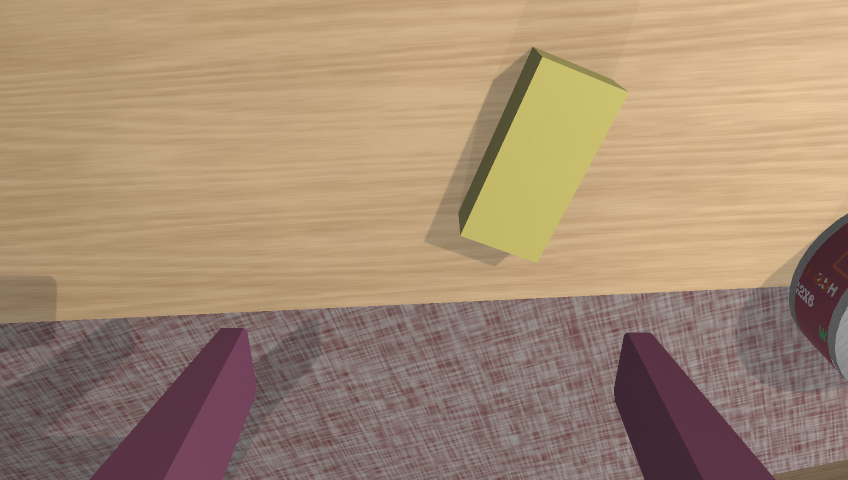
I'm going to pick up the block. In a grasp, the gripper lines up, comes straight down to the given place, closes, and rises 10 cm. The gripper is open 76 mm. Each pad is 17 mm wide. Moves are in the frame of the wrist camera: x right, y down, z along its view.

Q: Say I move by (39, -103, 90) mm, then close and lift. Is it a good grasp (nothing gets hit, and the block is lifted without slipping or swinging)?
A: No
